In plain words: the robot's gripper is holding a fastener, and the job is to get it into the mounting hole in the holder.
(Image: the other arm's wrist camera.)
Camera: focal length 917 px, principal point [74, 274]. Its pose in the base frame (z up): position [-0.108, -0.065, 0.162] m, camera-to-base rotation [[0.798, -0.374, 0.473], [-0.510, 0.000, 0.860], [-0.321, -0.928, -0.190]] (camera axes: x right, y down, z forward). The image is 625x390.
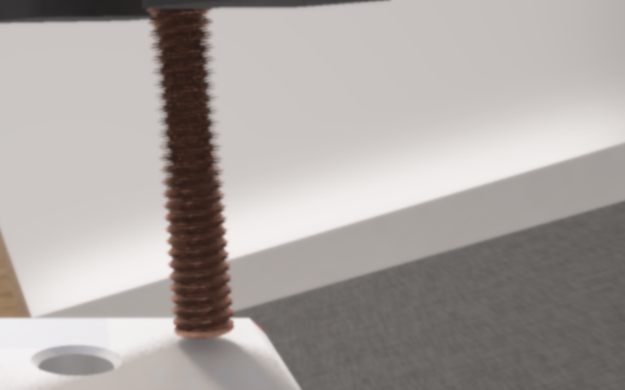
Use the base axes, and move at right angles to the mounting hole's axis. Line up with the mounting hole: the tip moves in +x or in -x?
-x

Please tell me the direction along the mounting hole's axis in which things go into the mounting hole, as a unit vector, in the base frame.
[-0.25, 0.21, -0.95]

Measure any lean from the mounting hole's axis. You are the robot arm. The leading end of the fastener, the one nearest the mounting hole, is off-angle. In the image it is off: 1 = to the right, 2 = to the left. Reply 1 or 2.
1

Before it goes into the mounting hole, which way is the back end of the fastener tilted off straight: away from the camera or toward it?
The back end is tilted 3.9° away from the camera.

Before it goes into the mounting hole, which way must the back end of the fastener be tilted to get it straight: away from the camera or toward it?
The back end must be tilted 3.9° toward the camera.

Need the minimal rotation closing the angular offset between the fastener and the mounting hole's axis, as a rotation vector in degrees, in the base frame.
[7, 3, -1]

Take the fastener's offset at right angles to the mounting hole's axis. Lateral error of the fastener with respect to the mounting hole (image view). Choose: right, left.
Right

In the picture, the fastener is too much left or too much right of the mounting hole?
Too much right

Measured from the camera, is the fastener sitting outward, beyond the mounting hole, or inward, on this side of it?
Outward

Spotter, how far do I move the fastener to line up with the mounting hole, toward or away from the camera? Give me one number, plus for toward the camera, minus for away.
+5 mm

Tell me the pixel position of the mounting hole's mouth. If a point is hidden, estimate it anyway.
[76, 359]

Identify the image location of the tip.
[203, 330]

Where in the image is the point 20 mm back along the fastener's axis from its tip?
[184, 76]

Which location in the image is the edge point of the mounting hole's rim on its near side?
[73, 372]

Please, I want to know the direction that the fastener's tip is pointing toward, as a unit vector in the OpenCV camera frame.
[0.10, 0.98, 0.17]

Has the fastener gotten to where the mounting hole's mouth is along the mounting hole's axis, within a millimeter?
yes

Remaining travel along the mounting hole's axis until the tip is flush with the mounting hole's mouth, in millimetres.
1 mm

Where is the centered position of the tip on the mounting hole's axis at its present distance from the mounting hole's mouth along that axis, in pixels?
[76, 347]

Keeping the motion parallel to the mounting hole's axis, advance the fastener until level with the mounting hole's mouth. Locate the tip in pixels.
[203, 342]

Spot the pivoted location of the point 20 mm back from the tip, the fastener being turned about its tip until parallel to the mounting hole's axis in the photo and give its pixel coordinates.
[213, 75]
